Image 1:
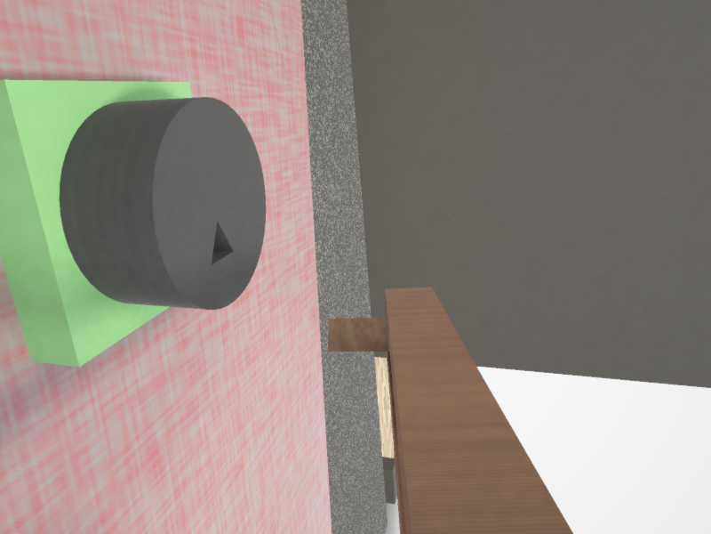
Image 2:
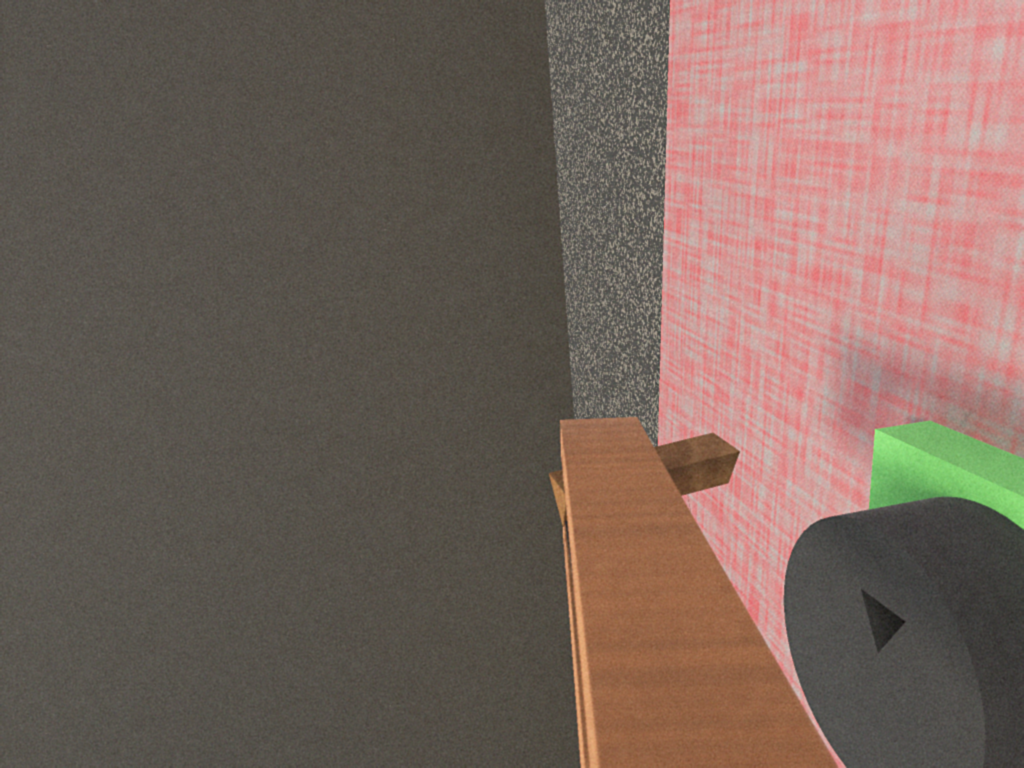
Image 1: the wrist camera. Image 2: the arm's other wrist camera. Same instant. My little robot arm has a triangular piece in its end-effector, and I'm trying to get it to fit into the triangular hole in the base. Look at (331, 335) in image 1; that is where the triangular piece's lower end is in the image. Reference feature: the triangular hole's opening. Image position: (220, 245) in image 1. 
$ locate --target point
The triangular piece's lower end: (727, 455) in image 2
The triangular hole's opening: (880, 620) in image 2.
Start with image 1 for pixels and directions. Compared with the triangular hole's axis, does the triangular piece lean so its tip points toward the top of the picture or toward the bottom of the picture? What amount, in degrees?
6 degrees down

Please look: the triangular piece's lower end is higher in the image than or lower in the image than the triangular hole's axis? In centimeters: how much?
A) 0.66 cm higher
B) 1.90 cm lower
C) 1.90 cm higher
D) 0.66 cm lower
B

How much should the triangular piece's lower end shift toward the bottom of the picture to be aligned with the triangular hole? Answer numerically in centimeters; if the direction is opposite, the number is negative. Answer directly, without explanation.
-1.90

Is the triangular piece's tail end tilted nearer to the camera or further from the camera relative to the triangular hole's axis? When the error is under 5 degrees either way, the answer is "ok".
ok

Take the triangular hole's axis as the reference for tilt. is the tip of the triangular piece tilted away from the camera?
yes

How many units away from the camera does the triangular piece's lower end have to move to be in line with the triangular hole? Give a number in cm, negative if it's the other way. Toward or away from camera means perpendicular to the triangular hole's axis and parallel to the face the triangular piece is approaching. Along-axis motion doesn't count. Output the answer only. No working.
-2.00

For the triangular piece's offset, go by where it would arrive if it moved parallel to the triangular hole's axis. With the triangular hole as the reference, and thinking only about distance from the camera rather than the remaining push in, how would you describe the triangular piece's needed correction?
Closer to the camera
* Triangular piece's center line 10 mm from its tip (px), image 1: (371, 335)
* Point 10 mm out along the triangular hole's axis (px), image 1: (263, 247)
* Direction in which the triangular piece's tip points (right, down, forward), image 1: [-0.96, 0.06, 0.29]
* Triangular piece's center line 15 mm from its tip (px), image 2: (631, 479)
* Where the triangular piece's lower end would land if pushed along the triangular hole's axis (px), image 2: (845, 436)
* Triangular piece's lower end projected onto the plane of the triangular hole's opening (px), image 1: (256, 329)
